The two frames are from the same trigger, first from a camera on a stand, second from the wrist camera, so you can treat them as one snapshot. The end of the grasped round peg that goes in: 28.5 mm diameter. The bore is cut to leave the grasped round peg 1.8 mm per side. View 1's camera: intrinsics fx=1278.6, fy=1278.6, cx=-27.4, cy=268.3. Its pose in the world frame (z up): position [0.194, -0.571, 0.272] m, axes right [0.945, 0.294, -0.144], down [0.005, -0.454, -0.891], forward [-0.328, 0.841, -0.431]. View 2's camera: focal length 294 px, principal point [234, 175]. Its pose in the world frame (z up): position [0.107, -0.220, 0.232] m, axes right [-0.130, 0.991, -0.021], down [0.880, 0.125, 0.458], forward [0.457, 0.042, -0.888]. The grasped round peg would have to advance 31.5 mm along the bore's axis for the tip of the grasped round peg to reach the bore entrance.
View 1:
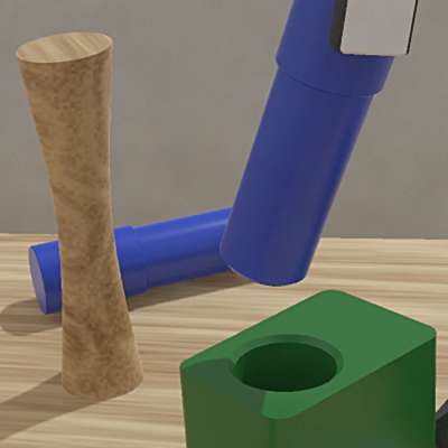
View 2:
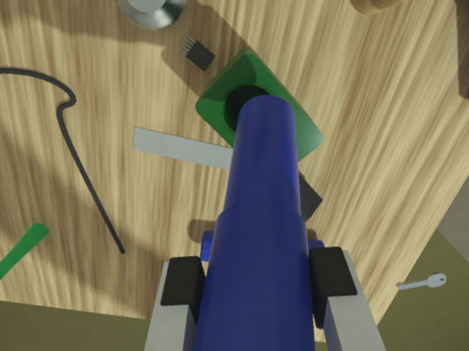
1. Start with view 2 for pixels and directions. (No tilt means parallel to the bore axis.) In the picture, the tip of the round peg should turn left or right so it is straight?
left

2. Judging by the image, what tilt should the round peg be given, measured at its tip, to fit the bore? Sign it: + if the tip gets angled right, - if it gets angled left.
-5°

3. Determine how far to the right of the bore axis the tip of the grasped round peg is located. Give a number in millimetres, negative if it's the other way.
8.2

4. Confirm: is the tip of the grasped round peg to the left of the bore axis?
no

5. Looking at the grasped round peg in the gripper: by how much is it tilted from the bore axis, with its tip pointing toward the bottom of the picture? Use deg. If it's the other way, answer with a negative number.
-19

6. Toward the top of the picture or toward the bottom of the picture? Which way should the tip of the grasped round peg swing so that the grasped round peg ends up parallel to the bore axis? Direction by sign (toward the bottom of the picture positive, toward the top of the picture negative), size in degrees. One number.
19

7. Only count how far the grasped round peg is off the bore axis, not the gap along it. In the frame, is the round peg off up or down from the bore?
up

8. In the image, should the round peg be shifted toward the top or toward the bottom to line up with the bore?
Toward the bottom
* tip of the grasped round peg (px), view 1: [261, 264]
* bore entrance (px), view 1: [285, 362]
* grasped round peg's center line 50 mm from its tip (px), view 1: [310, 125]
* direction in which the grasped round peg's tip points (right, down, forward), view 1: [-0.16, 0.82, 0.55]
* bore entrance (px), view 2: [248, 112]
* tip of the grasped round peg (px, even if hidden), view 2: [266, 117]
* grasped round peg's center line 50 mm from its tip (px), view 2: [262, 191]
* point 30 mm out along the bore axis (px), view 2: [250, 127]
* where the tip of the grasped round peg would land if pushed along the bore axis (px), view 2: [262, 102]
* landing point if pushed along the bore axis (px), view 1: [266, 349]
